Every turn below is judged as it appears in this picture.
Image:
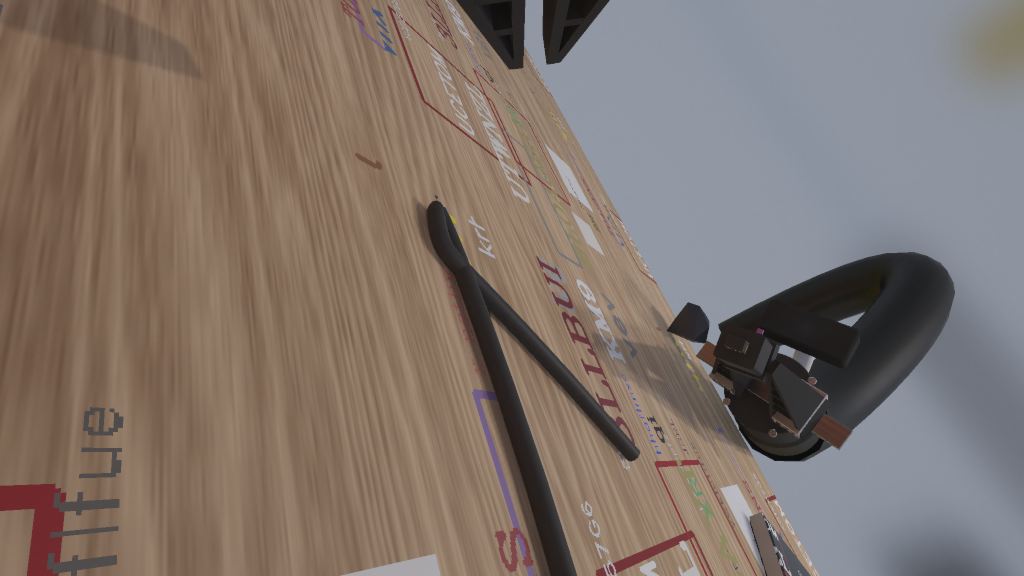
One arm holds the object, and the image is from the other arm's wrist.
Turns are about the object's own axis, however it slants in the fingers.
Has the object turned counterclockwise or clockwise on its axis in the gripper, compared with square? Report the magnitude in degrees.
counterclockwise, 13 degrees
